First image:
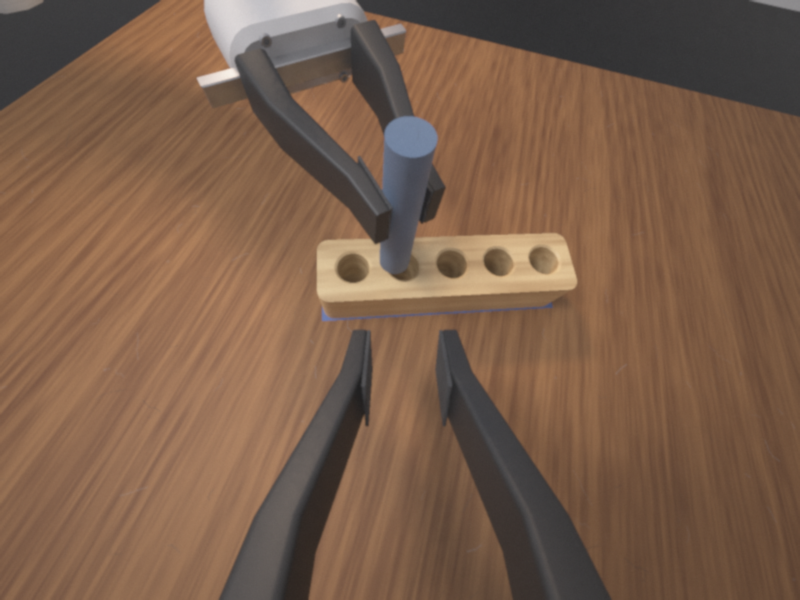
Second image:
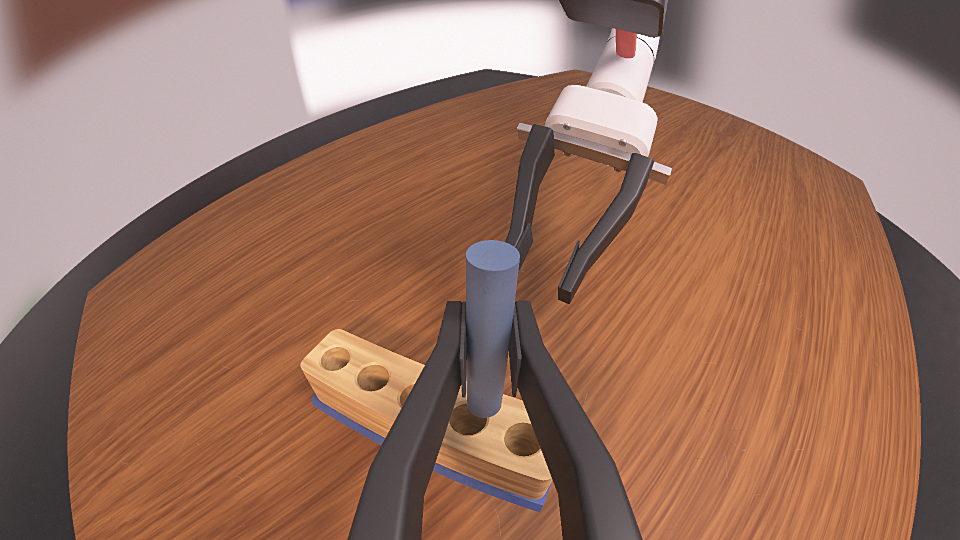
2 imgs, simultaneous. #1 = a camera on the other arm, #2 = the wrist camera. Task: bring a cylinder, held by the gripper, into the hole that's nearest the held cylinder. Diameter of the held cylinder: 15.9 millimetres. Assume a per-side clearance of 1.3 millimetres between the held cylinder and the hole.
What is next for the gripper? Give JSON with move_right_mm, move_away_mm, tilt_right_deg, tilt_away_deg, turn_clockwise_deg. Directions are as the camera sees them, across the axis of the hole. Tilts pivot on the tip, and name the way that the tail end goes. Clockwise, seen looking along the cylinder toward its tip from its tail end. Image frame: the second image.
{"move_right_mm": -7.7, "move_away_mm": -0.1, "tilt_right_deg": -1, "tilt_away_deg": 1, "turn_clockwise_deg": 0}
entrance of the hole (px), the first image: (403,265)
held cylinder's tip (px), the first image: (394,260)
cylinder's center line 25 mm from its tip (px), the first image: (397,235)
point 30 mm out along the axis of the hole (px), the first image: (410,238)
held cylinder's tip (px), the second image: (484,402)
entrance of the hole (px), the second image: (467,417)
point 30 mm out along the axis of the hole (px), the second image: (466,382)
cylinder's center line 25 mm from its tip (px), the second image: (486,371)
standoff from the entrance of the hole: 13.6 mm
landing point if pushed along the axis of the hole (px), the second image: (483,417)
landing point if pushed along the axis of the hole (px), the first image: (392,271)
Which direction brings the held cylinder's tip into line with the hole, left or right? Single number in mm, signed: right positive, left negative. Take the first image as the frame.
5.7
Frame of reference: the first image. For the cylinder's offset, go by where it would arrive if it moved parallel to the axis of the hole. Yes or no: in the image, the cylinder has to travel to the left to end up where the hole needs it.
No
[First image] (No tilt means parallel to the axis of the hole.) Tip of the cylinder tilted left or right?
Right
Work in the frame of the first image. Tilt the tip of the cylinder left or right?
Left
